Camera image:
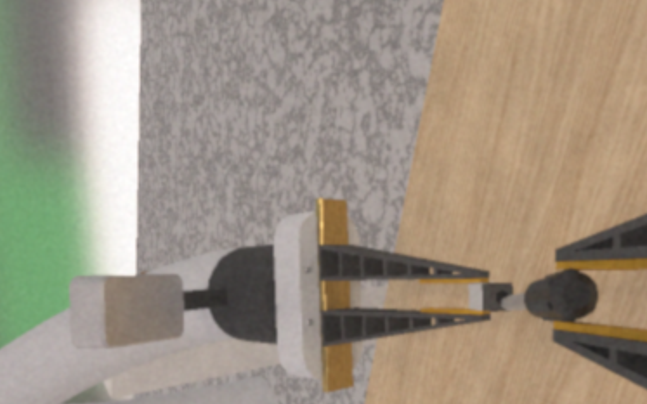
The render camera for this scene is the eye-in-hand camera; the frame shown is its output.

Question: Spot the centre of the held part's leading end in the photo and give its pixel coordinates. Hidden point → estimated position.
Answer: [508, 303]
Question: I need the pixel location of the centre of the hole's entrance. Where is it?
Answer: [502, 297]
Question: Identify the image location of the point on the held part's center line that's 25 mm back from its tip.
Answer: [517, 302]
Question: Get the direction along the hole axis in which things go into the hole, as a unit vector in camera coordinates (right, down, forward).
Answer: [-0.36, 0.00, 0.93]
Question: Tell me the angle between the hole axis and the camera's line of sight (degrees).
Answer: 29
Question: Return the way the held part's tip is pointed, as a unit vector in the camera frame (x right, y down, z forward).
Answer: [-0.01, 0.07, 1.00]
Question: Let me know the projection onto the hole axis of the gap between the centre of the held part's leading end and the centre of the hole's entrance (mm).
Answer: 12.5
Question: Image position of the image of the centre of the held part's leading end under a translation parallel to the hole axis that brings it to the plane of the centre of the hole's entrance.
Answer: [495, 302]
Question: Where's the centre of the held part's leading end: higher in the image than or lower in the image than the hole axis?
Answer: Lower
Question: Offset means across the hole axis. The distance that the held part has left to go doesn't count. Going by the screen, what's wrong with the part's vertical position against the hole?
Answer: It's low
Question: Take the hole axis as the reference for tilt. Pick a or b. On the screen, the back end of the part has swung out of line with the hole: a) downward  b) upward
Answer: b
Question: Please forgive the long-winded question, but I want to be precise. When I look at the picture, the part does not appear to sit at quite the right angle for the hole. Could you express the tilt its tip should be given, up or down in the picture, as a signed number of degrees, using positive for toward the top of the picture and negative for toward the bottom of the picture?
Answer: +2°
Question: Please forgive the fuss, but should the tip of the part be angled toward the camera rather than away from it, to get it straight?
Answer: Yes
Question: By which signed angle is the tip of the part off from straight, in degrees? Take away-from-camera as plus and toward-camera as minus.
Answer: +21°
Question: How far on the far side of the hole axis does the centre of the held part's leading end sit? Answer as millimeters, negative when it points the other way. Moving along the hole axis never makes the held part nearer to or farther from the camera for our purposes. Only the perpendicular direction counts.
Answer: -3.3
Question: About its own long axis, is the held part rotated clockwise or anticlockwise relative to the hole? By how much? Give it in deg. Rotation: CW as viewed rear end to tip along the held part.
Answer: Can't tell exactly from this view: somewhere between 39° clockwise and 5° clockwise. A closer look or another angle would help.
